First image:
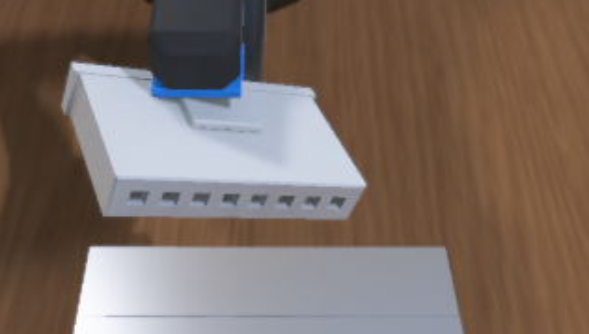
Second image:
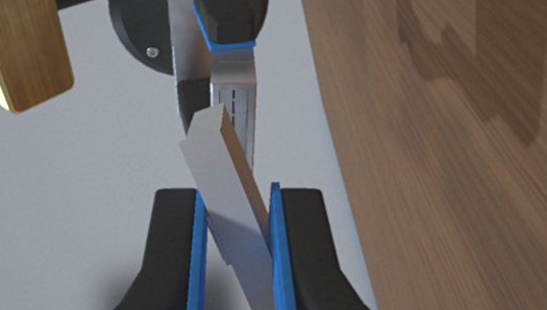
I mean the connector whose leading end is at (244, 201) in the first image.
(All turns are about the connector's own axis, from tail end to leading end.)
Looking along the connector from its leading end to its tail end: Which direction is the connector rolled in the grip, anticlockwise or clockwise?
clockwise

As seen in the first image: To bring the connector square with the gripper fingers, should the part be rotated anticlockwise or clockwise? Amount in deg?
21° anticlockwise

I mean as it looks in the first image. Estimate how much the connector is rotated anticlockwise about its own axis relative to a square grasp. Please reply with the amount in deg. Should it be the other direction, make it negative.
-21
